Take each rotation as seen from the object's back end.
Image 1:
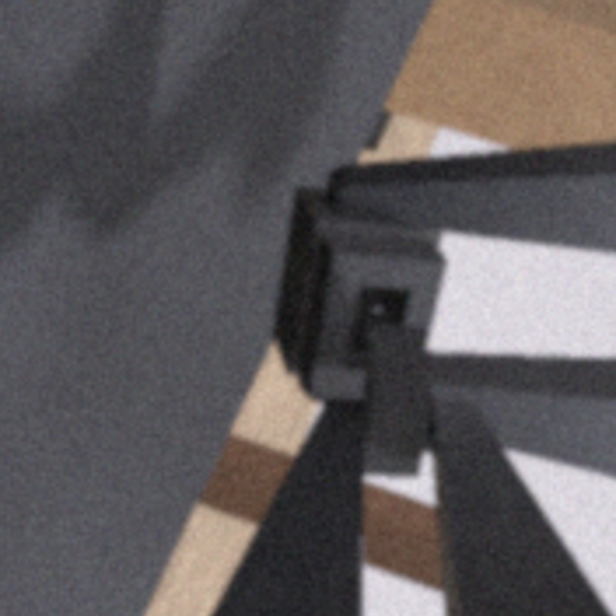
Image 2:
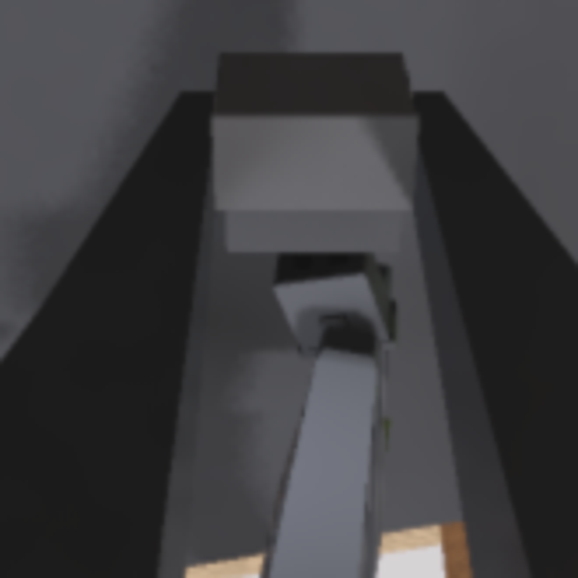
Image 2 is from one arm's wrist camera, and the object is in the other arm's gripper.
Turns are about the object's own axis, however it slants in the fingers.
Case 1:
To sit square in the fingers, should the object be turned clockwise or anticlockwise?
Anticlockwise
